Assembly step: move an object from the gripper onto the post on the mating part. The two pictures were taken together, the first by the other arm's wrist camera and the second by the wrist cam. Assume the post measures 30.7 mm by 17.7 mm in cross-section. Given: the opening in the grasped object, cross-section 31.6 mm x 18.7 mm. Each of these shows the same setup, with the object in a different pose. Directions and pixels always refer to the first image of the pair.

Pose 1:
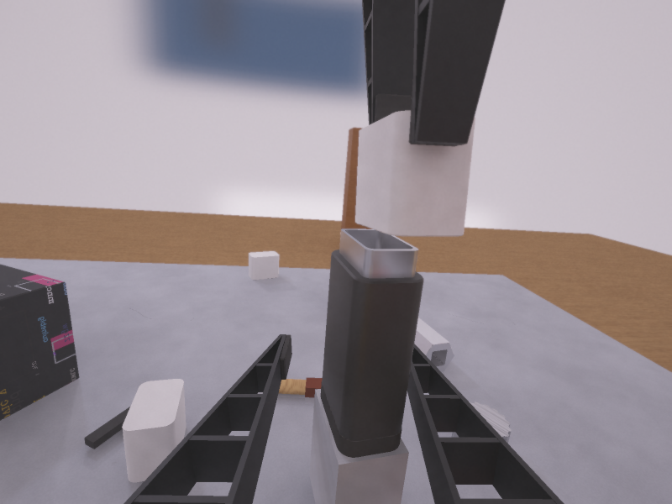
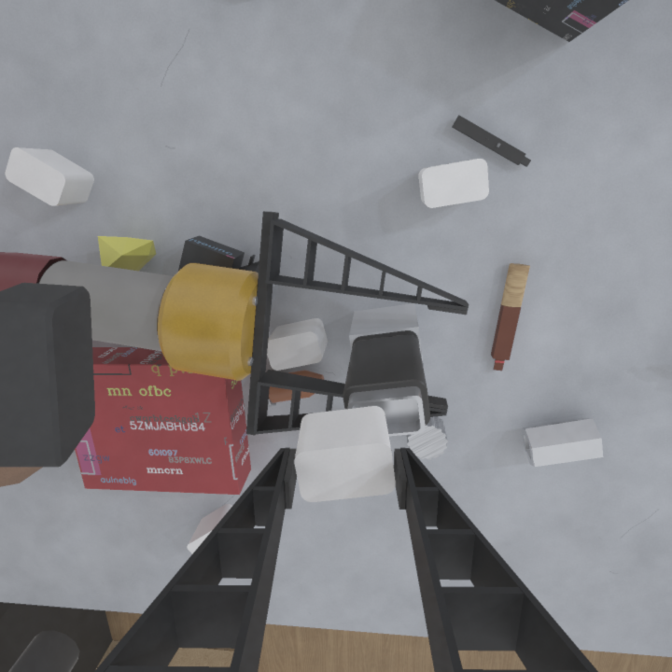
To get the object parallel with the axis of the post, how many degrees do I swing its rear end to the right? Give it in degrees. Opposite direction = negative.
3
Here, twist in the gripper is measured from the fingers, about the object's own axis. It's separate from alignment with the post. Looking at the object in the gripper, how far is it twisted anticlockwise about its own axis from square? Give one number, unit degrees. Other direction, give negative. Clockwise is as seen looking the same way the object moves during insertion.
7
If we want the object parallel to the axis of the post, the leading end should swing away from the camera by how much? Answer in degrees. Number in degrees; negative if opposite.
4
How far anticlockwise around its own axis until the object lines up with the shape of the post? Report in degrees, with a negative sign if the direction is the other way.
1
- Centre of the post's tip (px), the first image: (376, 238)
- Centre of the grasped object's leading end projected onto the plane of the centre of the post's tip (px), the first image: (400, 252)

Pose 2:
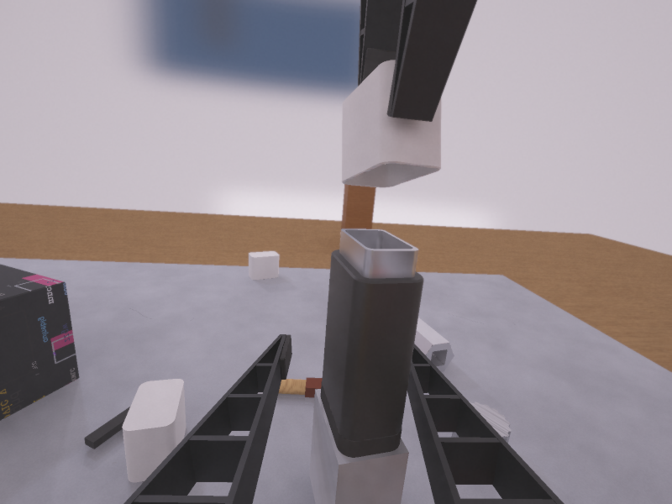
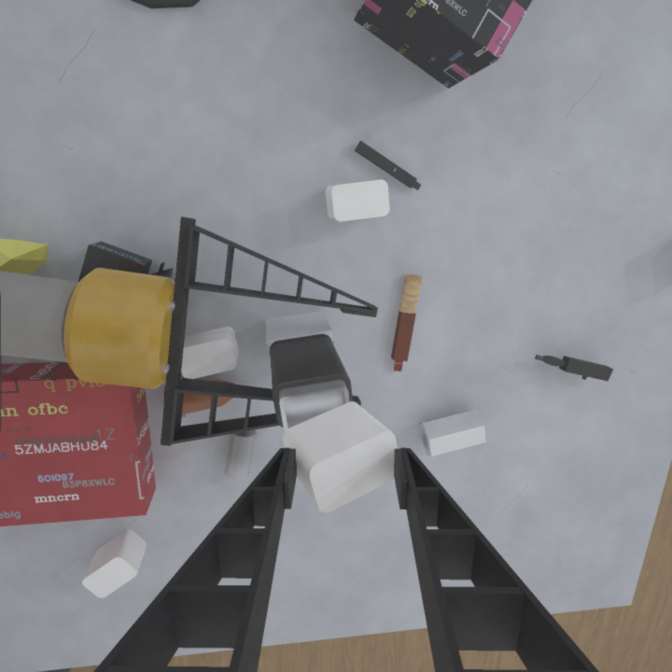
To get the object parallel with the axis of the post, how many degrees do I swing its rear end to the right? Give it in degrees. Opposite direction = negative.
6
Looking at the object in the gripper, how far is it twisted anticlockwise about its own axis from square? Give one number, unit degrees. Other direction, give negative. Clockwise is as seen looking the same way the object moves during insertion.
13
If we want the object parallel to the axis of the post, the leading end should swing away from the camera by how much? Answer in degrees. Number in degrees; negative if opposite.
15
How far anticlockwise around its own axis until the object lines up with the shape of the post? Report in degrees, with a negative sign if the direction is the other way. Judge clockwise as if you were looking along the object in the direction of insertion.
-7
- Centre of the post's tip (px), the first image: (376, 238)
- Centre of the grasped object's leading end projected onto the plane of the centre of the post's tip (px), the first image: (380, 237)

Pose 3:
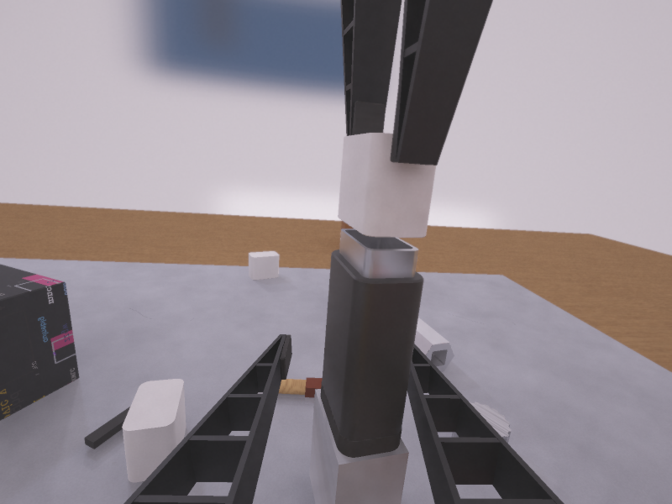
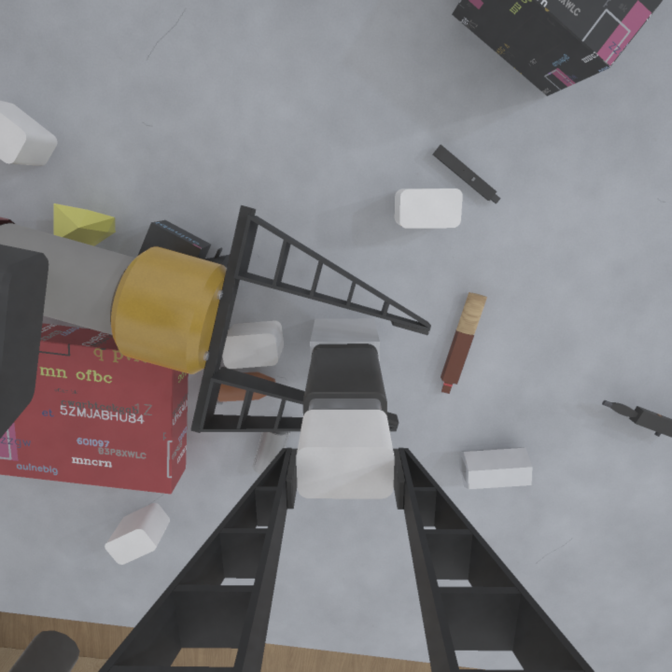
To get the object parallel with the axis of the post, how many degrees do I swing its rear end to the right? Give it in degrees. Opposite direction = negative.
0
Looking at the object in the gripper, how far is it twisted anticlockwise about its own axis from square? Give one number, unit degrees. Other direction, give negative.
0
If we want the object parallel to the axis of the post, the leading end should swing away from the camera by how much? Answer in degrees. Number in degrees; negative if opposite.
0
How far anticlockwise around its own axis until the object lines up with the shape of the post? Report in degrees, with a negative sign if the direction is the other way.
0
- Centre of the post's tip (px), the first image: (376, 238)
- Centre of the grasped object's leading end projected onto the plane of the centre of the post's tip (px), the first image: (376, 238)
